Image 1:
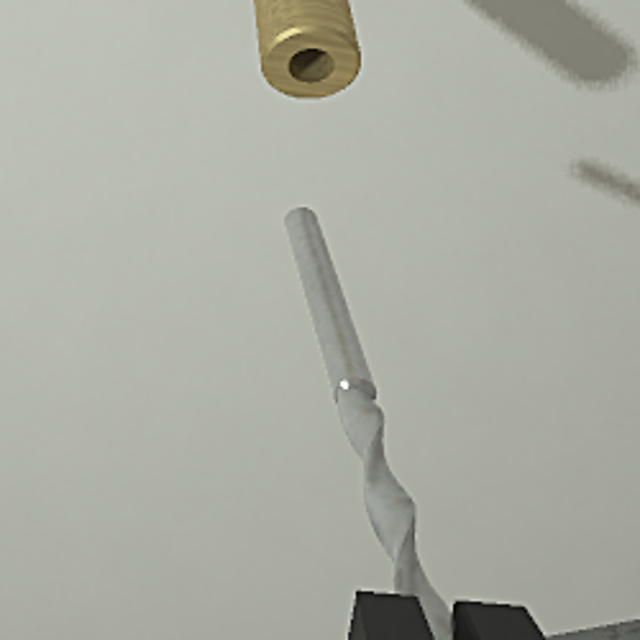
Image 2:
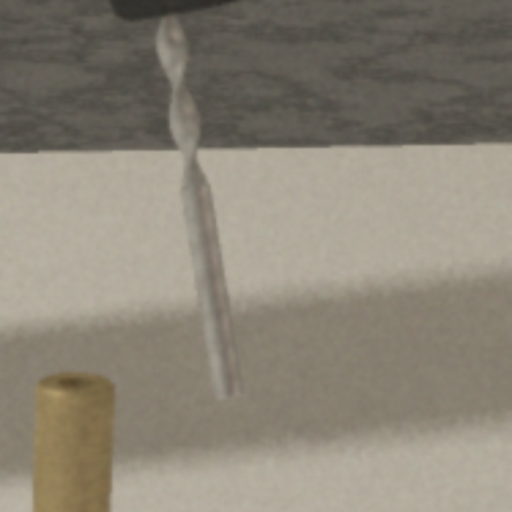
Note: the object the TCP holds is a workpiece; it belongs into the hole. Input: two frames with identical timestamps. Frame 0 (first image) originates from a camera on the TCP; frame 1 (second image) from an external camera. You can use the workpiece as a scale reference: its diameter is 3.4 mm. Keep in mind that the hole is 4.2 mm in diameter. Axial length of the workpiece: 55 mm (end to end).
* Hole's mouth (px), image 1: [311, 65]
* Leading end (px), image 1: [300, 219]
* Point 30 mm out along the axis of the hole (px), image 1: [358, 347]
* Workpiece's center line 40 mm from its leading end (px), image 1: [408, 565]
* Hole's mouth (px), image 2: [75, 382]
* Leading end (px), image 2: [229, 397]
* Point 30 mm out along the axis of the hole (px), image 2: [84, 131]
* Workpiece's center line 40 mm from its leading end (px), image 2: [172, 50]
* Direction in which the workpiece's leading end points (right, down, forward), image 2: [0.19, 0.97, 0.15]
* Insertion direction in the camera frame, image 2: [0.02, 0.93, 0.36]
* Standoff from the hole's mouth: 1 mm
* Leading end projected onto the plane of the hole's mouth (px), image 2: [228, 410]
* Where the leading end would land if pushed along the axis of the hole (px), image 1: [299, 208]

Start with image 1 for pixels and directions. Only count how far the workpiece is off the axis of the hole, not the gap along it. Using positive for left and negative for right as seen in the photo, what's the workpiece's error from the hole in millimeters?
+3 mm

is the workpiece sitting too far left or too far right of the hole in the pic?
too far left

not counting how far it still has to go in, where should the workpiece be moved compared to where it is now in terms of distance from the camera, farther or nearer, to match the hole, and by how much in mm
nearer, 19 mm

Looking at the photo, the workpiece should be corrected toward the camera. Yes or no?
Yes

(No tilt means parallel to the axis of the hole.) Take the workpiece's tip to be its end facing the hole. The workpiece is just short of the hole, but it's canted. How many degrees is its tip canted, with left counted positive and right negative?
+6°

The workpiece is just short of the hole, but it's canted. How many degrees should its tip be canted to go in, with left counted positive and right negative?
-6°

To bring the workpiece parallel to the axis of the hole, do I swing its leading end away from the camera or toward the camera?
Toward

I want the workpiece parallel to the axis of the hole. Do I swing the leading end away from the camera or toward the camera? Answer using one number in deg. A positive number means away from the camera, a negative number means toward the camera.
-14

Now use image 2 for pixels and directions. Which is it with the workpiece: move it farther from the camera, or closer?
Move it farther from the camera, 9 mm.

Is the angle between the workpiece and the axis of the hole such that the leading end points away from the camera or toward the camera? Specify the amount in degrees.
Toward, 10°

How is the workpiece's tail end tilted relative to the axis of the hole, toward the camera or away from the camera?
Away

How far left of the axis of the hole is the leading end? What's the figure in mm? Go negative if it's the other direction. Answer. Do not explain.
-18

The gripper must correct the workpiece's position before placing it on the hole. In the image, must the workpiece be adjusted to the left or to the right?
To the left
